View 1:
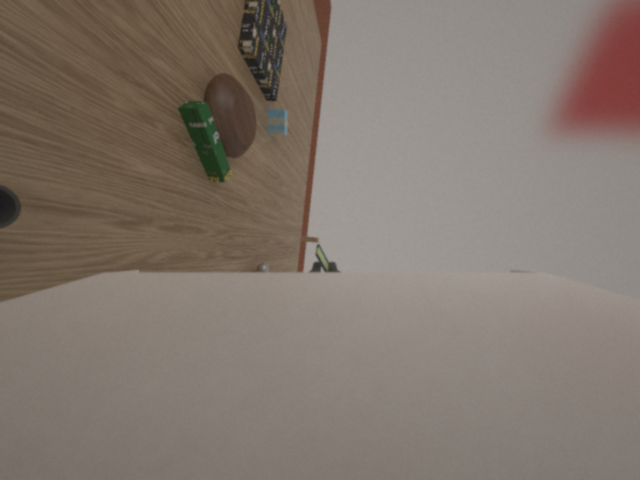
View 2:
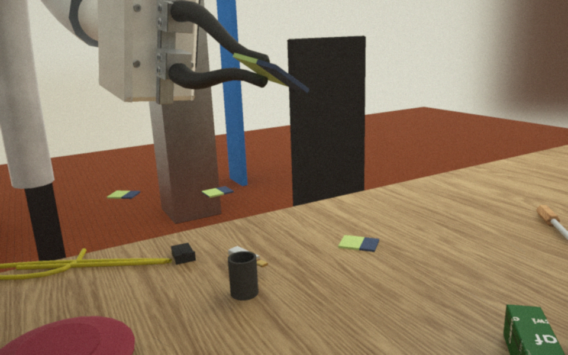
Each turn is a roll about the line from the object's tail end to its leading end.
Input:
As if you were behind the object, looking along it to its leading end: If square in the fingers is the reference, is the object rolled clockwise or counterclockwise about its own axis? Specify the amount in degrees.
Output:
27° counterclockwise
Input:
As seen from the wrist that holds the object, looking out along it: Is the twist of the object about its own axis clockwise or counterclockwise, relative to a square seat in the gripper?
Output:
Counterclockwise
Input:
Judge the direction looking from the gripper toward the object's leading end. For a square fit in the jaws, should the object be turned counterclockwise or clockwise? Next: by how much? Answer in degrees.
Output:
27° clockwise
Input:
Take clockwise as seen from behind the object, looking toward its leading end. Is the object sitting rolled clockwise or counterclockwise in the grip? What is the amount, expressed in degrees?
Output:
27° counterclockwise
